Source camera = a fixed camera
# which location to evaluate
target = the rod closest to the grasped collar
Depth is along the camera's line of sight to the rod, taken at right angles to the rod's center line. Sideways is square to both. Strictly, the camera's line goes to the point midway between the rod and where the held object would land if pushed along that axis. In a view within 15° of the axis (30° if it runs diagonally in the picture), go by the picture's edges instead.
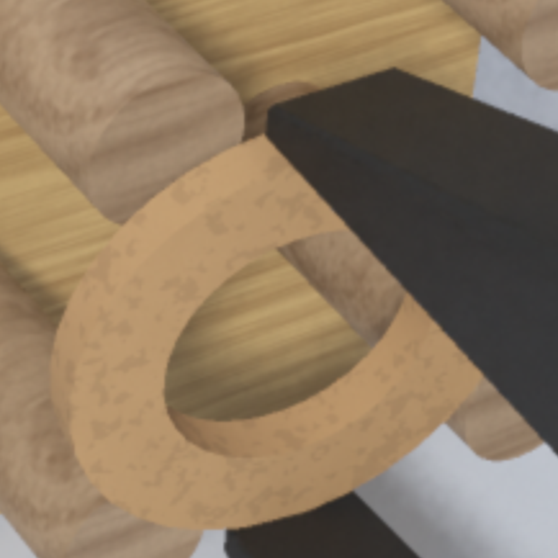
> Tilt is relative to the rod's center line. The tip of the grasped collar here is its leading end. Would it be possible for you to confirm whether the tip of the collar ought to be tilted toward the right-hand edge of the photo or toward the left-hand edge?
It ought to be tilted toward the left-hand edge.
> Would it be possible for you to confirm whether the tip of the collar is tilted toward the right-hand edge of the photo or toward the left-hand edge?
It is tilted toward the right-hand edge.
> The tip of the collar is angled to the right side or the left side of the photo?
It is angled to the right side.
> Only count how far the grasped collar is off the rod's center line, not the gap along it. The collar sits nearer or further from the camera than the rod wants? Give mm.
Further, 15.9 mm.
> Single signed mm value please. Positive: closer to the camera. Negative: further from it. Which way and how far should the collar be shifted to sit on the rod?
15.9
